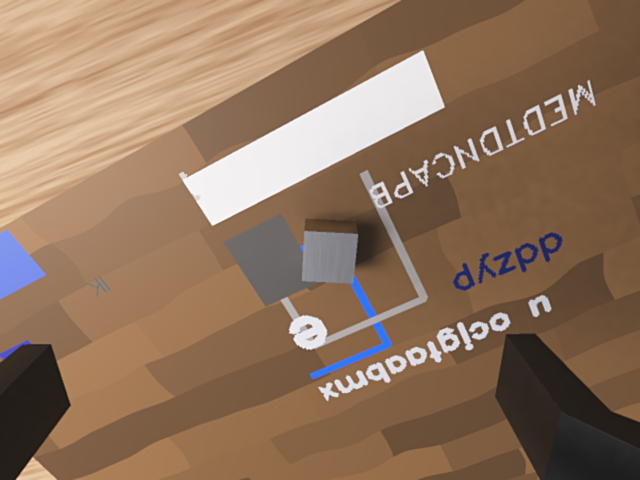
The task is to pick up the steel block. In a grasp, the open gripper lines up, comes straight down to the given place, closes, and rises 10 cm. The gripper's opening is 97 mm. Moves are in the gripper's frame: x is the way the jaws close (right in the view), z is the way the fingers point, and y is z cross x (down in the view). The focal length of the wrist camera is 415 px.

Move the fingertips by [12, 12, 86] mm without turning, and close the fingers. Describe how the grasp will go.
It's held firmly, and lifts cleanly.

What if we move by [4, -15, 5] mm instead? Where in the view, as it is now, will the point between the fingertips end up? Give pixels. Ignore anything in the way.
[297, 299]

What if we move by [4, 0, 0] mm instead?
[298, 370]
